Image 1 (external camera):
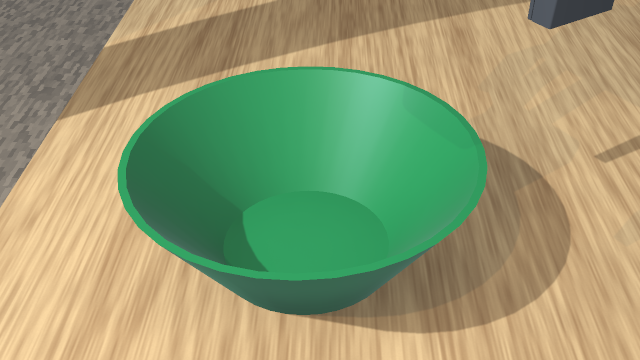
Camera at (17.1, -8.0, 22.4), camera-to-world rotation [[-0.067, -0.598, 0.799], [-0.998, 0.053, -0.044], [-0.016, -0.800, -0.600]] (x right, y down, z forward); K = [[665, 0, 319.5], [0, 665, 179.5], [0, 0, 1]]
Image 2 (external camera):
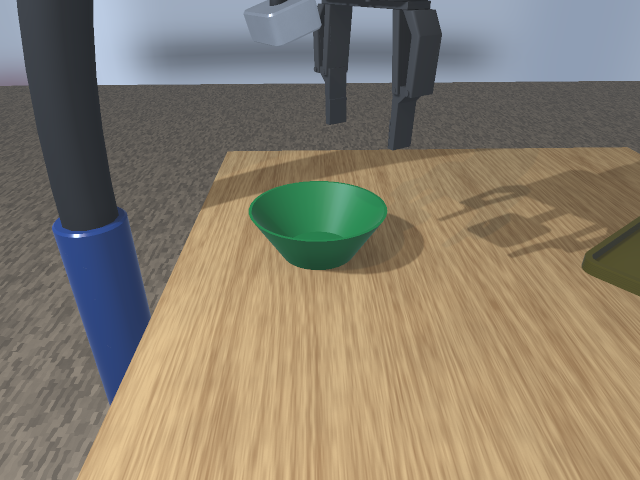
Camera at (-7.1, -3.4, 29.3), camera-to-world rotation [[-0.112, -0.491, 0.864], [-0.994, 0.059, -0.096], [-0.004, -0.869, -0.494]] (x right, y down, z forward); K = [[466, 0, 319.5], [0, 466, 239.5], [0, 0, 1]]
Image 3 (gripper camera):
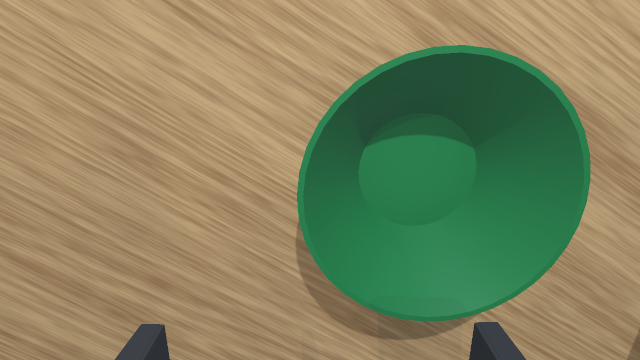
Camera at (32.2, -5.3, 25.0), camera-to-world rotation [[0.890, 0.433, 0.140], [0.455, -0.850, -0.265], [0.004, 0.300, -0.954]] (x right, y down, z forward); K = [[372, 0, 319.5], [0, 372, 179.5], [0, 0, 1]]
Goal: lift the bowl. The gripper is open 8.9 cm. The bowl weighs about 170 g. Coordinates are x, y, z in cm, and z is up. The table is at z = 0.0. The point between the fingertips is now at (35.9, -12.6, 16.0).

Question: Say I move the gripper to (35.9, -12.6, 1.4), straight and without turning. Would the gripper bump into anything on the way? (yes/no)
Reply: no

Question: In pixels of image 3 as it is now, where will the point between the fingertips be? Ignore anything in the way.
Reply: (318, 191)
